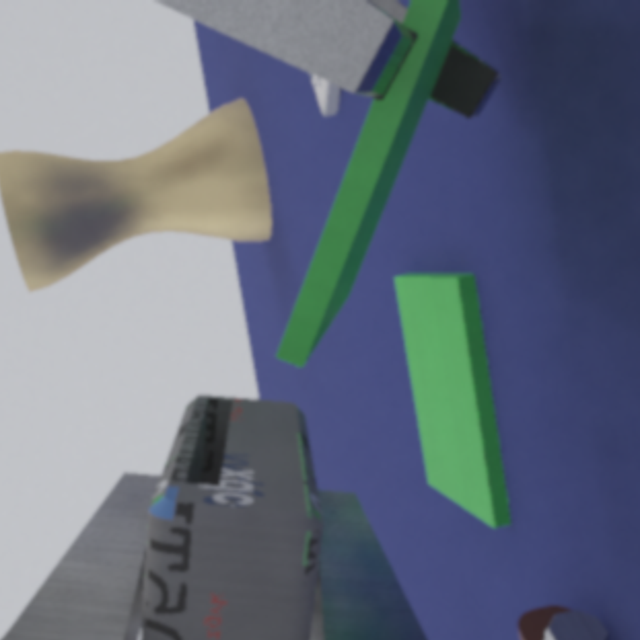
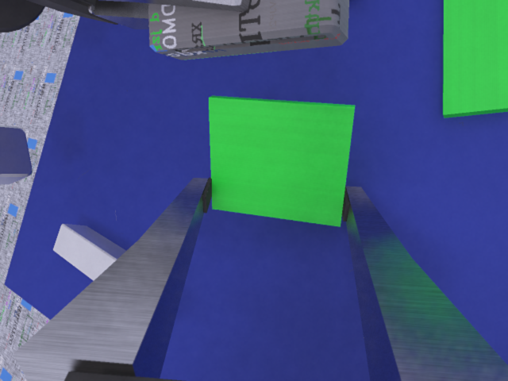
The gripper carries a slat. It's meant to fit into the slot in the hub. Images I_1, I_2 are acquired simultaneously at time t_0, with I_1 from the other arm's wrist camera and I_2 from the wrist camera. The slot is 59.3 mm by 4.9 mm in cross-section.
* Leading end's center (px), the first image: (317, 322)
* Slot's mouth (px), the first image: (212, 434)
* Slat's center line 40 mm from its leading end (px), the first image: (414, 76)
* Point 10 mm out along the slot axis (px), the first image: (217, 375)
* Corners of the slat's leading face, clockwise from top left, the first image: (328, 289), (349, 296), (302, 368), (275, 357)
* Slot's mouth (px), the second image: (245, 44)
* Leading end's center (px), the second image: (279, 101)
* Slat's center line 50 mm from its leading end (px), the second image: (274, 212)
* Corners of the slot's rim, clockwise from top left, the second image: (174, 50), (324, 34), (328, 38), (181, 53)
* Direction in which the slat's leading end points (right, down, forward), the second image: [0.02, -0.91, -0.41]
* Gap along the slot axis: 18.9 mm
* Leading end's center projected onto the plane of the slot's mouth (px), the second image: (280, 51)
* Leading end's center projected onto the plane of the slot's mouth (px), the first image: (305, 432)
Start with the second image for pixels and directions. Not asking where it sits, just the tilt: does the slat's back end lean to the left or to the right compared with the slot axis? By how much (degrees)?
Left, 1°
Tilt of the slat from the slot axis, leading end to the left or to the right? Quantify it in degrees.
Right, 1°
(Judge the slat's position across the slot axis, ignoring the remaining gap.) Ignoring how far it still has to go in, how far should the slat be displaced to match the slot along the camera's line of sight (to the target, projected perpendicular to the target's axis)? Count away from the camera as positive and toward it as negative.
-11.5 mm
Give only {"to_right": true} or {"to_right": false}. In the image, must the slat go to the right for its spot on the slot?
{"to_right": false}
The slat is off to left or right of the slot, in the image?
Right
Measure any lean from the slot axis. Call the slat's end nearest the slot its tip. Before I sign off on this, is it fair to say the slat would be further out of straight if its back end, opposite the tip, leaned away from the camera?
Yes
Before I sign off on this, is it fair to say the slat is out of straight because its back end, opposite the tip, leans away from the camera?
Yes
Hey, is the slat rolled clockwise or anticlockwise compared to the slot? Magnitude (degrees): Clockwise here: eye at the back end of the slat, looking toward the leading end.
Clockwise, 10°
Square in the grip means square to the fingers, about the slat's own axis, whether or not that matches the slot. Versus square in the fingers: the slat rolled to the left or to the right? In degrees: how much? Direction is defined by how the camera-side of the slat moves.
Left, 11°
